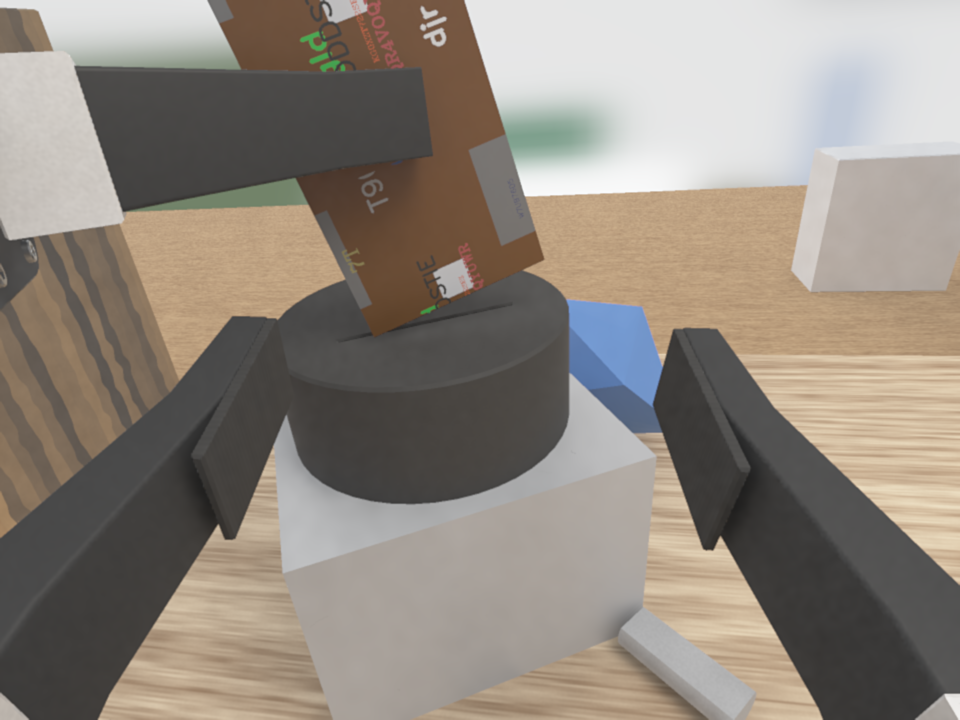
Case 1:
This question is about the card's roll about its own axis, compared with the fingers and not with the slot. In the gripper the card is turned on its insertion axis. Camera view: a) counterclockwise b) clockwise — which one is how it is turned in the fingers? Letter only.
b

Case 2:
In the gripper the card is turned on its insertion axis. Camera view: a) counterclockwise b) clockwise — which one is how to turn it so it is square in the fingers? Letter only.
a

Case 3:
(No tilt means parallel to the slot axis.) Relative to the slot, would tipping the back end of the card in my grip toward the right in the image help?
Yes

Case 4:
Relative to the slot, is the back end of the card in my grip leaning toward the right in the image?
No

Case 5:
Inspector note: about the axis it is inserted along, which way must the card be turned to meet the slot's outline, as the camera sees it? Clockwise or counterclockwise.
counterclockwise

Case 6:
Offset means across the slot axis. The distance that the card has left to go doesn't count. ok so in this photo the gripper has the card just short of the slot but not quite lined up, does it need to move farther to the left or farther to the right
farther to the left

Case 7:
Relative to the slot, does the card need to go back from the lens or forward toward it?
Back from the lens, 4.5 mm.

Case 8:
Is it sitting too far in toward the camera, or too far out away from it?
Too far in toward the camera
